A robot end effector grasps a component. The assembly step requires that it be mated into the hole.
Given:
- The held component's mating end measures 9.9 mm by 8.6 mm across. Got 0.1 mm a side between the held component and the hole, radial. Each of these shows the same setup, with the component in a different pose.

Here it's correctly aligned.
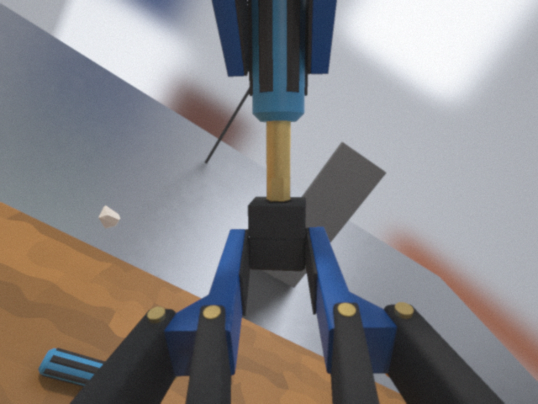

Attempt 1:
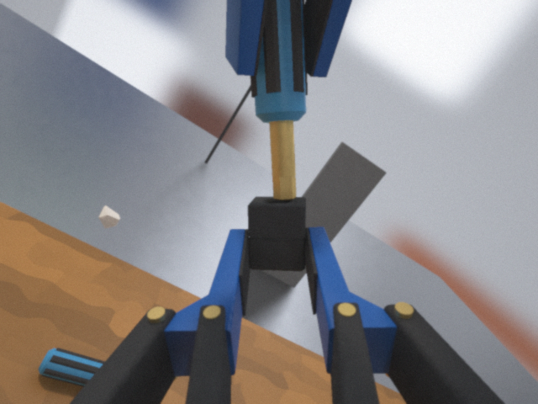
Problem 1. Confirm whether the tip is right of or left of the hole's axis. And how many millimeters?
Right, 2.8 mm
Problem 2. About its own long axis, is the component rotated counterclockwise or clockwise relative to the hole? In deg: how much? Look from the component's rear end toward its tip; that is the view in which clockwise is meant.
Counterclockwise, 13.0 degrees
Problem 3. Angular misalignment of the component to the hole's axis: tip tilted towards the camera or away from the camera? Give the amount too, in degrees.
Towards, 0.4 degrees
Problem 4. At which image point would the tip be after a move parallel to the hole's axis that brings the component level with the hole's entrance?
x=285, y=199
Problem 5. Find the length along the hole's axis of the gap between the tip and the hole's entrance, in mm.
0.4 mm

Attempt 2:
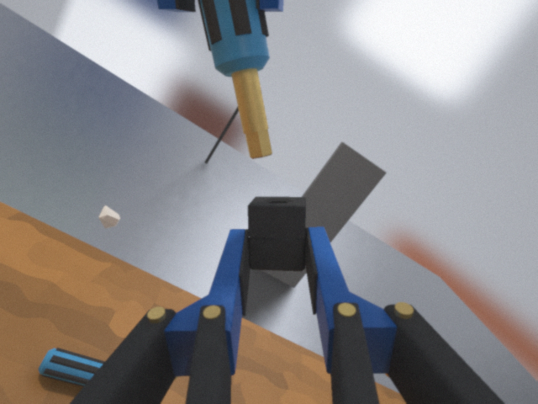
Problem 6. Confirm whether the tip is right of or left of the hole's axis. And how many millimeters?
Left, 6.9 mm
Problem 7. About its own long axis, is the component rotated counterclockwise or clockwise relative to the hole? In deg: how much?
Clockwise, 15.4 degrees
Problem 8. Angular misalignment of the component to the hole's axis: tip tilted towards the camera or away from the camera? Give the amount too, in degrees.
Away, 3.2 degrees
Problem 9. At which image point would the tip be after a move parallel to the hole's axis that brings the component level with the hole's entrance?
x=261, y=202
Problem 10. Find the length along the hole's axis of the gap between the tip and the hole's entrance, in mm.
18.5 mm

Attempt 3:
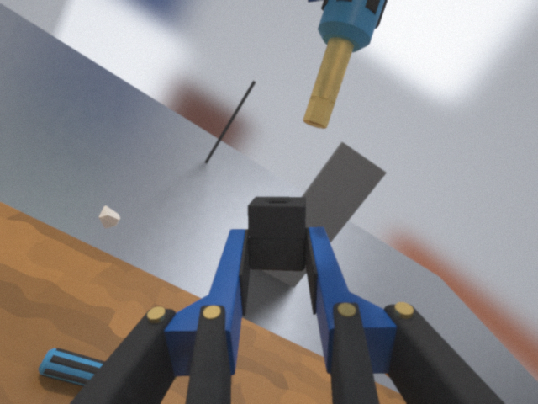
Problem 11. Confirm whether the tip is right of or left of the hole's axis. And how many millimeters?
Right, 14.2 mm
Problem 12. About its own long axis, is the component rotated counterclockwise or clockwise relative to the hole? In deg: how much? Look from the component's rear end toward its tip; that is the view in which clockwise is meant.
Counterclockwise, 0.4 degrees
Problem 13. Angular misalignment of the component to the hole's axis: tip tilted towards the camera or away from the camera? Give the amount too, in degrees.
Towards, 5.2 degrees
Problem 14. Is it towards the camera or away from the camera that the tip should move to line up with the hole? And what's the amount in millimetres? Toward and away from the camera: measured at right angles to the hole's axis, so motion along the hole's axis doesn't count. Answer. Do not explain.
Away, 1.1 mm
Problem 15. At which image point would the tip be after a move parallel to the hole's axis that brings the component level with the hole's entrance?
x=312, y=201
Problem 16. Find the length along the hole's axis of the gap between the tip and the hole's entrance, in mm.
30.5 mm

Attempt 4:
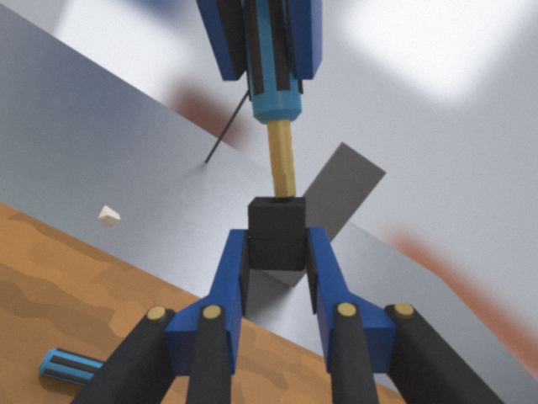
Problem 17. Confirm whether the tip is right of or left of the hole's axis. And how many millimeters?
Right, 3.0 mm
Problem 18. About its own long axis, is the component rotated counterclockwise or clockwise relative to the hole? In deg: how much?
Clockwise, 14.4 degrees
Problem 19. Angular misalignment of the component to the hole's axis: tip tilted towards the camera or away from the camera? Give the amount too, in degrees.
Towards, 5.3 degrees
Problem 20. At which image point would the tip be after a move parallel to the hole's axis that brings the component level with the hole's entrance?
x=285, y=199
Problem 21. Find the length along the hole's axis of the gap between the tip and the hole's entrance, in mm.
0.8 mm

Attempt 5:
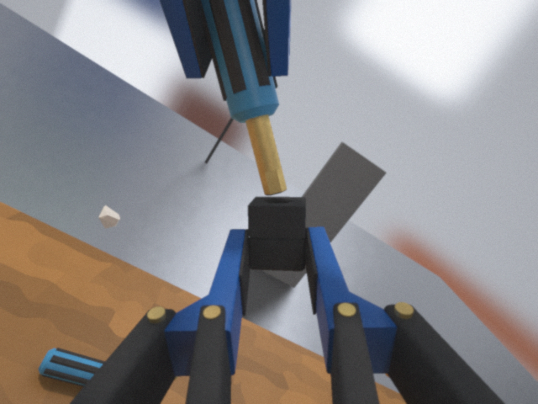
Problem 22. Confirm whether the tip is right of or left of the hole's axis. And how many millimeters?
Left, 1.0 mm
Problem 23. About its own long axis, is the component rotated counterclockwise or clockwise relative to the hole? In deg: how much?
Counterclockwise, 7.8 degrees
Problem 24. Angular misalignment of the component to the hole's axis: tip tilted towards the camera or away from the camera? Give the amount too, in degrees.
Towards, 1.5 degrees
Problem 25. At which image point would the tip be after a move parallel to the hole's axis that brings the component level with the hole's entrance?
x=276, y=199
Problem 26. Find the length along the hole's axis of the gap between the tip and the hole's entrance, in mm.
2.7 mm

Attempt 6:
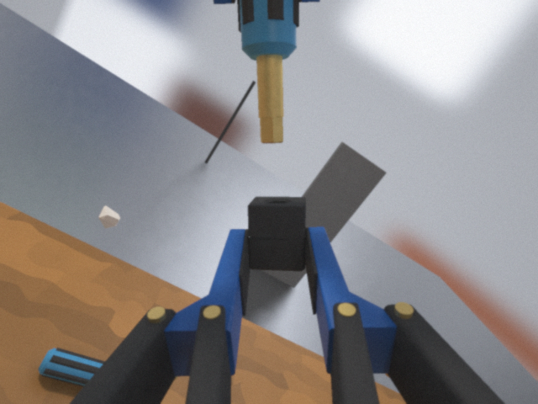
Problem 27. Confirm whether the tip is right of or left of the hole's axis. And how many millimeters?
Left, 2.6 mm
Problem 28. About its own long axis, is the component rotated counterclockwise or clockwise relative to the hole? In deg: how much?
Clockwise, 16.4 degrees
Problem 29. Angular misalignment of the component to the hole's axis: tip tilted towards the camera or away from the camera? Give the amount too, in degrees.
Away, 2.0 degrees
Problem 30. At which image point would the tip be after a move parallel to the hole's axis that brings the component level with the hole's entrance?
x=272, y=201
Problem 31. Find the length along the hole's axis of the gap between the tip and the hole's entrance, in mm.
23.8 mm

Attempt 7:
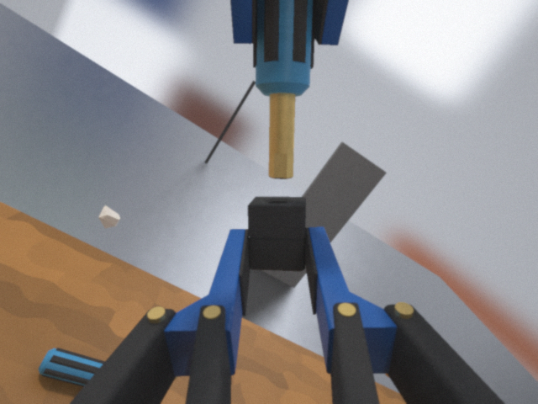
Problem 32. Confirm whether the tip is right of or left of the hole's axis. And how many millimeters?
Right, 1.0 mm
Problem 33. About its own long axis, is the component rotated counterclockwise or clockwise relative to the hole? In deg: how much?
Counterclockwise, 1.2 degrees
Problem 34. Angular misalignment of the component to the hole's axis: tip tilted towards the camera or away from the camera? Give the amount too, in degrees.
Away, 0.4 degrees
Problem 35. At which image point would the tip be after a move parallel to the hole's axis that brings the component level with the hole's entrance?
x=280, y=202
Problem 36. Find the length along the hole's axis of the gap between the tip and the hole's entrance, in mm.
9.9 mm
